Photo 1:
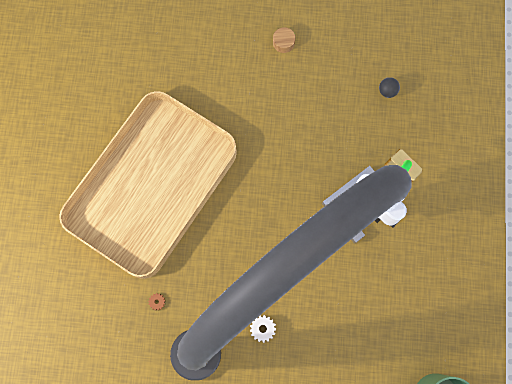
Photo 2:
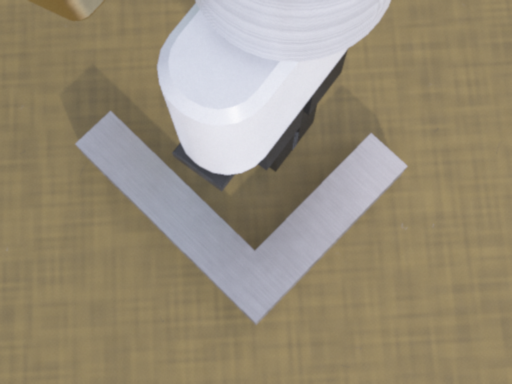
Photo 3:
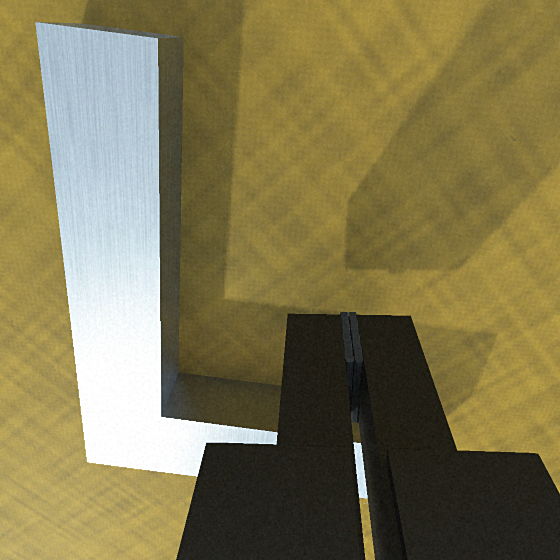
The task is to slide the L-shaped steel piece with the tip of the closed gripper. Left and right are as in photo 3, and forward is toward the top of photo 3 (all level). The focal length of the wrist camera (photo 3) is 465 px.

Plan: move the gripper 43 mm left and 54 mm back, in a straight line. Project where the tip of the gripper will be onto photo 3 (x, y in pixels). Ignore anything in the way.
(194, 477)

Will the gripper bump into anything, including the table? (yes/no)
yes

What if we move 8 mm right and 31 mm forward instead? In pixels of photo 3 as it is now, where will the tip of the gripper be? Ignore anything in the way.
(394, 227)

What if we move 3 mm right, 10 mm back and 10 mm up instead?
(359, 397)
